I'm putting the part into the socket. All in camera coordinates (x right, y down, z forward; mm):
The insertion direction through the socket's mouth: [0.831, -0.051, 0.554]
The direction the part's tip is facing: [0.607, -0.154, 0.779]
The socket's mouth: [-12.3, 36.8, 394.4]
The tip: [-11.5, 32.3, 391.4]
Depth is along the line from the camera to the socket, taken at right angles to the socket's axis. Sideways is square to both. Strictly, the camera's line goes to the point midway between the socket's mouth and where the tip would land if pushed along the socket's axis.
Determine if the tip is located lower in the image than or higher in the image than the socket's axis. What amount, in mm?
Higher, 4.1 mm

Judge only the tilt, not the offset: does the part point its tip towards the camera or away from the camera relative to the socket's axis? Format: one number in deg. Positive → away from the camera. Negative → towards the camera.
+17.3

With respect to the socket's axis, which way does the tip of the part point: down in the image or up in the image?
Up

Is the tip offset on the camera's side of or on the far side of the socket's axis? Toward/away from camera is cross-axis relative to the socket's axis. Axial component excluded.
Camera's side
